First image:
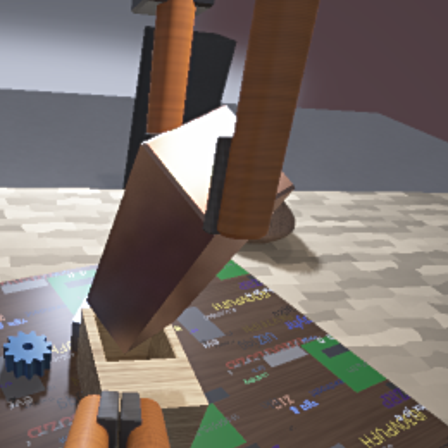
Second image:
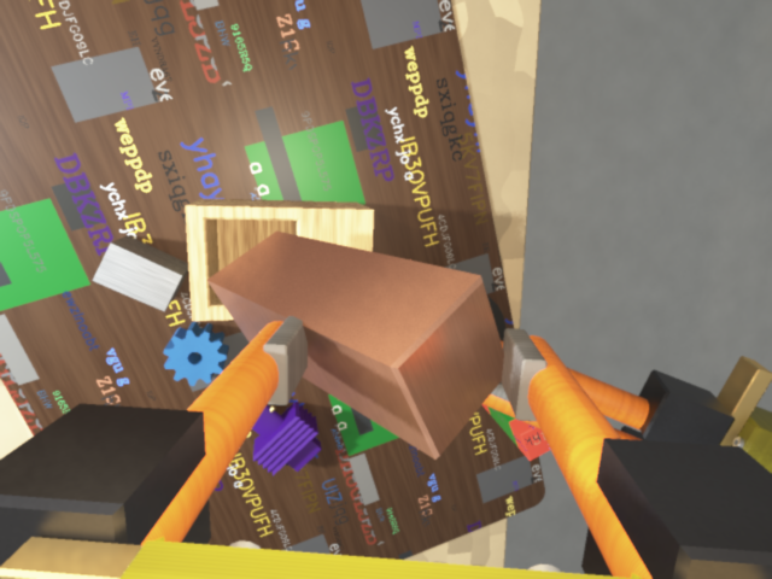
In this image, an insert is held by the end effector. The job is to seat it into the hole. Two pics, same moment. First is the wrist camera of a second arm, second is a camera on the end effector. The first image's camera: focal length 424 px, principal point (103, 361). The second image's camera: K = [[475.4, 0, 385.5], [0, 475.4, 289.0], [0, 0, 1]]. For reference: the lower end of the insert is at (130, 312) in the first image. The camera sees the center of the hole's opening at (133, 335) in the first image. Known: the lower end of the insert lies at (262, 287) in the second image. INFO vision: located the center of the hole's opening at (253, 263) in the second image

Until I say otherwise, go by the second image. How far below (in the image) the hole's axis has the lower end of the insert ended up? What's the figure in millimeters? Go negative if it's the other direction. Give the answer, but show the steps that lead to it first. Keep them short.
Tip at (262, 287), hole at (253, 263)
Gap along the axis ≈ 22.5 mm
Pushed straight in, it lands at (264, 277)
Its miss has a component of 14.0 px toward the bottom of the picture
Scale that way ≈ 1.92 px/mm
Offset = 14.0 / 1.92 = 7.3 mm
=> 7.3
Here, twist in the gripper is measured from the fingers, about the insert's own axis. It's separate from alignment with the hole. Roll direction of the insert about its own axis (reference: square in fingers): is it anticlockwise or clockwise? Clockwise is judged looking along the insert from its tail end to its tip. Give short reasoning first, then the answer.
Across its tip, its midline runs from (231, 311) to (292, 265)
Square in the fingers, that would run from (224, 292) to (296, 283)
So it's rolled about 30° anticlockwise
=> anticlockwise
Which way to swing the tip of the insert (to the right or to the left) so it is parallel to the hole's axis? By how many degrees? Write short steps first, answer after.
Tip at (262, 287)
50 mm back along its center line: (322, 312)
If it were straight, that would be at (258, 320)
The difference has a component of 64.8 px to the right
At about 2.69 px/mm, that's 64.8 / 2.69 = 24.1 mm
Its tail end leans asin(24.1 / 50) = 29° that way, so its tip points to the left
=> right, 29°
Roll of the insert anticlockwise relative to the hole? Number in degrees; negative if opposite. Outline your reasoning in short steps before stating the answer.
Across its tip, its midline runs from (231, 311) to (292, 265)
Matched to the hole, that would run from (224, 293) to (296, 283)
So it's rolled about 30° anticlockwise
=> 30
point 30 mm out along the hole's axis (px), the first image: (141, 296)
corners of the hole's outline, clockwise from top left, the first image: (94, 315), (157, 313), (176, 357), (106, 360)
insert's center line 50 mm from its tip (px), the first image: (156, 270)
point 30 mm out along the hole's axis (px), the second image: (250, 276)
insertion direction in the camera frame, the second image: [-0.21, -0.24, 0.95]
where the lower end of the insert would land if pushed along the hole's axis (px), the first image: (124, 340)
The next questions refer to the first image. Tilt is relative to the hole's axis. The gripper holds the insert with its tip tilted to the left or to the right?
The tip is tilted to the left.
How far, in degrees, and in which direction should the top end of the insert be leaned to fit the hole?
10° to the left
